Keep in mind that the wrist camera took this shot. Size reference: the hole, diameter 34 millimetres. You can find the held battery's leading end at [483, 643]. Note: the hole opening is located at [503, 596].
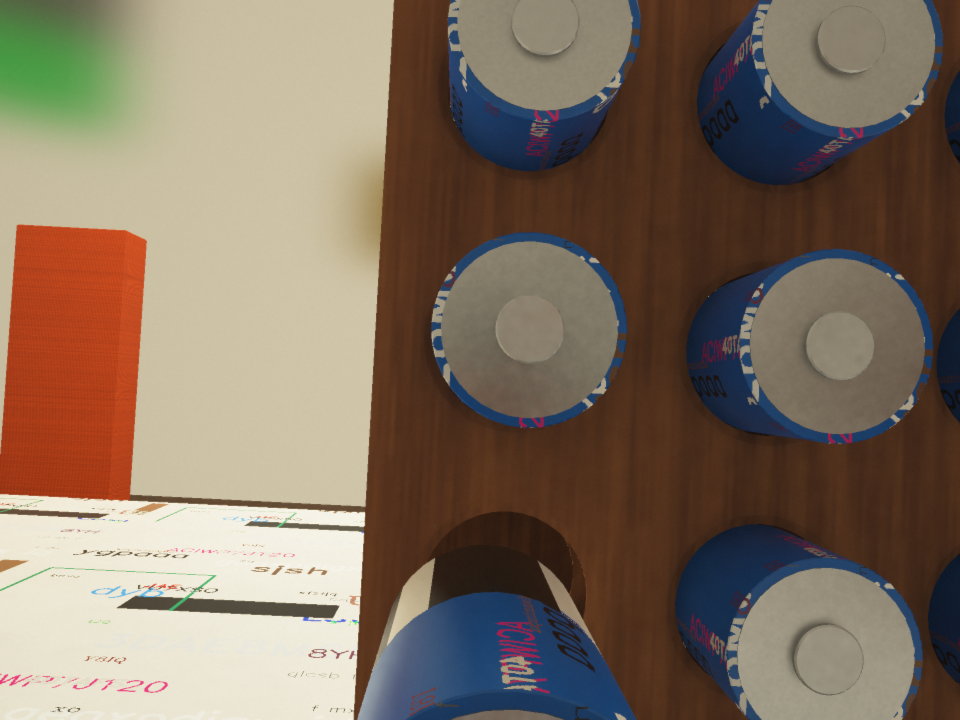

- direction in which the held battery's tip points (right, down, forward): [-0.01, 0.03, 1.00]
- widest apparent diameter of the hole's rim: 169 px
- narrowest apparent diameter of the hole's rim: 166 px
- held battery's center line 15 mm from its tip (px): [487, 678]
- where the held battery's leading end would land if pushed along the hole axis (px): [479, 598]
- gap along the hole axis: 0.0267 m
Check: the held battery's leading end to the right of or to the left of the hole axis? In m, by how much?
left, 0.0050 m
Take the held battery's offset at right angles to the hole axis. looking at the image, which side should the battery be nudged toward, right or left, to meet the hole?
right
